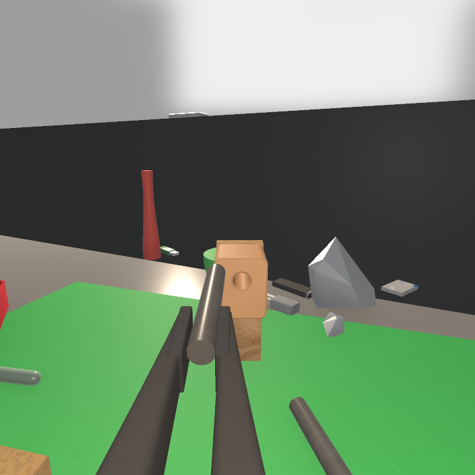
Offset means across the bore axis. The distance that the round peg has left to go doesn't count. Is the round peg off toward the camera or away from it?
toward

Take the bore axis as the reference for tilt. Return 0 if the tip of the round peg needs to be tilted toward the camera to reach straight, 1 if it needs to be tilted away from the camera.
1

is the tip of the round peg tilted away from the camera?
no

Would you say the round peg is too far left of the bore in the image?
Yes

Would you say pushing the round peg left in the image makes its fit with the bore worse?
Yes
